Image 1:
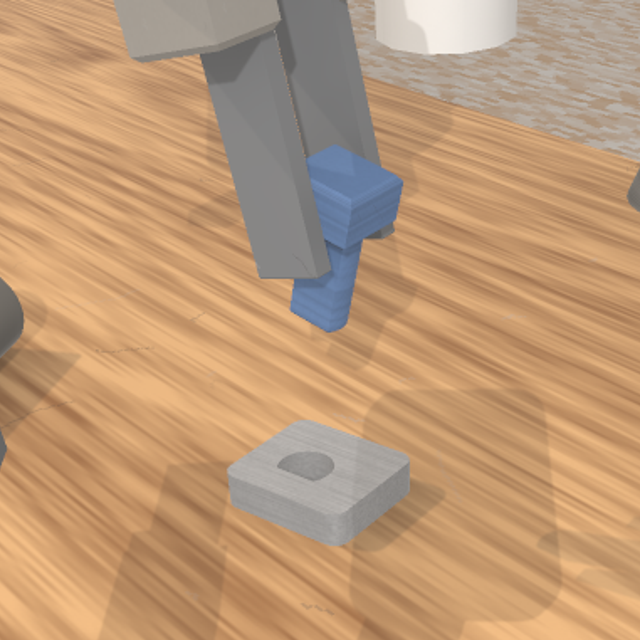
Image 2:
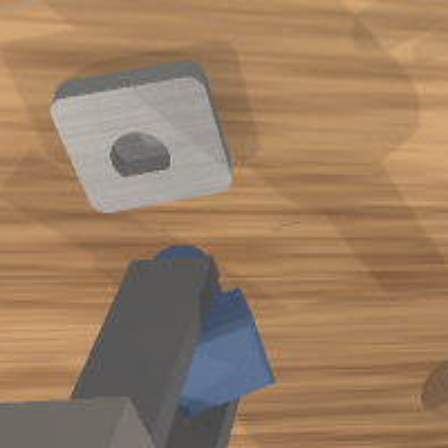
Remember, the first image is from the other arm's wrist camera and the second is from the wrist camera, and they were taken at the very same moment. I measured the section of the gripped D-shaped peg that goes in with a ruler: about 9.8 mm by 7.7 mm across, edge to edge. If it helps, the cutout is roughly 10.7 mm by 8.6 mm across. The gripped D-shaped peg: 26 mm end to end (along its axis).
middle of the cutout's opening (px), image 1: (305, 466)
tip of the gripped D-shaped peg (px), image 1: (318, 317)
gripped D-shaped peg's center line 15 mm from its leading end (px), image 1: (331, 237)
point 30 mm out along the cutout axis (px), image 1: (295, 317)
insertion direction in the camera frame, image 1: [0.04, 0.79, 0.62]
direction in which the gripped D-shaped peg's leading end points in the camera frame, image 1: [-0.16, 0.68, 0.71]
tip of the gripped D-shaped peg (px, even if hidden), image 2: (179, 269)
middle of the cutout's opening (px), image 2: (140, 158)
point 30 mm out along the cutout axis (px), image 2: (130, 254)
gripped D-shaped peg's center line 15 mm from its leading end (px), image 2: (200, 324)
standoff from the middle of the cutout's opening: 33.0 mm
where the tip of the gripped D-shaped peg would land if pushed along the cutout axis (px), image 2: (183, 163)
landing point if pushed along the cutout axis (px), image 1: (328, 484)
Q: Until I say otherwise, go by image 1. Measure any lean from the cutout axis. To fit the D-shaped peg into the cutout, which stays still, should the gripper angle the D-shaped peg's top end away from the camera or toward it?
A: Angle the top end 9 degrees away from the camera.
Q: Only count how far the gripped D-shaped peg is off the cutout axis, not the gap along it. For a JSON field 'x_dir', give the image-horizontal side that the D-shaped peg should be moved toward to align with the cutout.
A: left
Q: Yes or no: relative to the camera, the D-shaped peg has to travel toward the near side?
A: No
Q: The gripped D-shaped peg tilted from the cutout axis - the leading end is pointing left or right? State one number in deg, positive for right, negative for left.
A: -11
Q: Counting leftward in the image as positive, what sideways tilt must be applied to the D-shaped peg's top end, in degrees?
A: 11°
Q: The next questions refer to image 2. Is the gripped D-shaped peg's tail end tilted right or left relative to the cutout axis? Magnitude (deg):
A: 13 degrees right
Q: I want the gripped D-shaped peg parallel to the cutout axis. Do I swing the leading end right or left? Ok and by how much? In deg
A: 13 degrees right
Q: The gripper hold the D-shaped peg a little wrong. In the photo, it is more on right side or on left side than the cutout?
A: Right side
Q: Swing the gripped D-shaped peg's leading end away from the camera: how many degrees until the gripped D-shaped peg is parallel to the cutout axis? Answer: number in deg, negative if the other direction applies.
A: -6
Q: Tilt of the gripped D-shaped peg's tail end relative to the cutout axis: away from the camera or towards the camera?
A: towards
